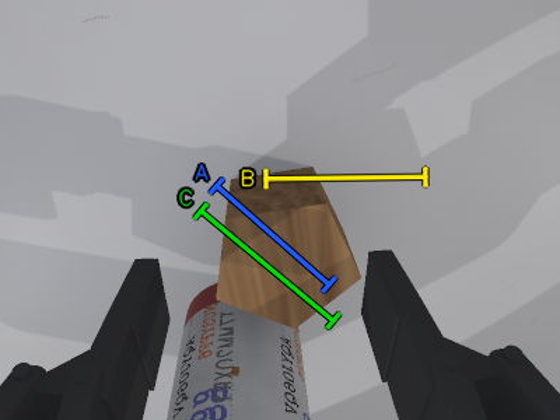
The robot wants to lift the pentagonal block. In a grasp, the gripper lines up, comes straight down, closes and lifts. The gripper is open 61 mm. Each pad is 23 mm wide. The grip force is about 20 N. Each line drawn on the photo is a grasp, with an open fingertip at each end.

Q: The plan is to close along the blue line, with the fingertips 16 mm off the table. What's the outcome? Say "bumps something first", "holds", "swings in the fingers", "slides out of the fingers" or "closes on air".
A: holds
